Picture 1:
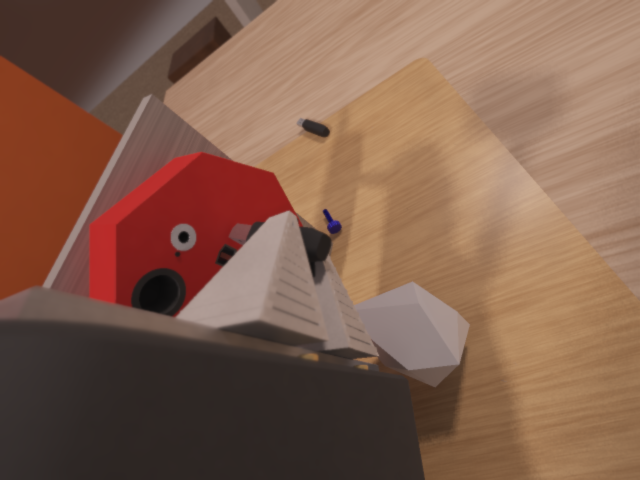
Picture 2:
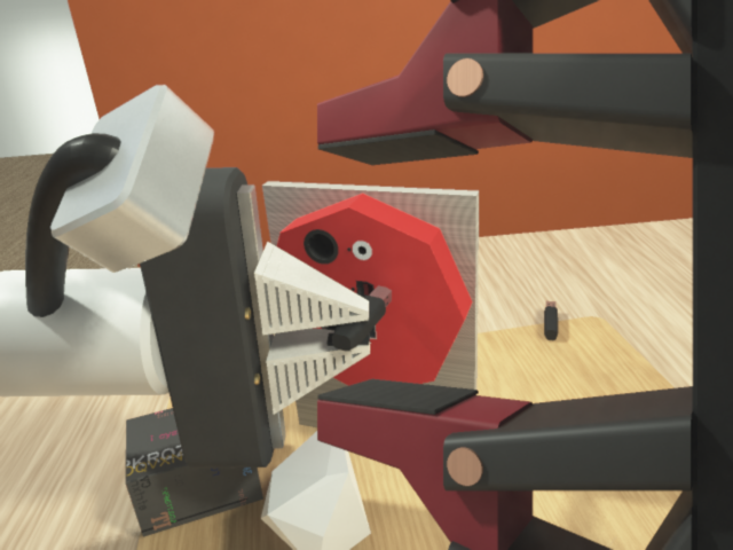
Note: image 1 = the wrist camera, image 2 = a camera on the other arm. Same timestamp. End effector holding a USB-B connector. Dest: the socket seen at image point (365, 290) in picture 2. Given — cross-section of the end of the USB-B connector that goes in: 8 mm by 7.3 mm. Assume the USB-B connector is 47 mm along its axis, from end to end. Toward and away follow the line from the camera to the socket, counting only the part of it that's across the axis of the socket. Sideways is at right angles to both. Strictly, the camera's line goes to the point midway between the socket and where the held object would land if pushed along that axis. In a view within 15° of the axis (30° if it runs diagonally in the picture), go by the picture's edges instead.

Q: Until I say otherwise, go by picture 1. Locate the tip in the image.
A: (237, 233)

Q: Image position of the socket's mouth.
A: (227, 256)

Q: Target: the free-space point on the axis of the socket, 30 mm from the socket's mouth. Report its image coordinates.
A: (280, 261)

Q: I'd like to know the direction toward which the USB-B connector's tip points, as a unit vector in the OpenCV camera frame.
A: [-0.82, -0.12, 0.56]

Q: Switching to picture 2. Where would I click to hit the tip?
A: (385, 293)

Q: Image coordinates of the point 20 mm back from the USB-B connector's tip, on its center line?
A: (367, 313)

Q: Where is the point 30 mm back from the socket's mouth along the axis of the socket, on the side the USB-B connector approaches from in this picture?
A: (343, 320)

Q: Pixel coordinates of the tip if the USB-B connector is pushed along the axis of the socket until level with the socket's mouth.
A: (386, 292)

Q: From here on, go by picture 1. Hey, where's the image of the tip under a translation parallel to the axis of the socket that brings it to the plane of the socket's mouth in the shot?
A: (235, 233)

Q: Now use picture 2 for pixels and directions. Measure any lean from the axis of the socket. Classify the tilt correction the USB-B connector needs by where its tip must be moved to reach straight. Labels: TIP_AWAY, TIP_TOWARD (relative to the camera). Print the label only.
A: TIP_AWAY

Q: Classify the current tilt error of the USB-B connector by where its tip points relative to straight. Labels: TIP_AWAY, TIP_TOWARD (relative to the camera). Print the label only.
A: TIP_TOWARD

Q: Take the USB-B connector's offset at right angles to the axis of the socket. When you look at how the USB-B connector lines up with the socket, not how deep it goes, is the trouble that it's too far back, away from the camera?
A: No

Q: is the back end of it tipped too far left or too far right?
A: left

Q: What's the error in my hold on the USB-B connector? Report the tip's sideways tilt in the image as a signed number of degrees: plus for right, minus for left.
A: 5°

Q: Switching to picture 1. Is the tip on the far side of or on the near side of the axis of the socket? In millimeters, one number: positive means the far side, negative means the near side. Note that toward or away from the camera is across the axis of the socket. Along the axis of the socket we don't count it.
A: 3.6

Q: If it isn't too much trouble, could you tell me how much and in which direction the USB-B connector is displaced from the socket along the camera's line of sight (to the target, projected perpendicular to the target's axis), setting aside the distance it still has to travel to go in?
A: 3.6 mm away from the camera
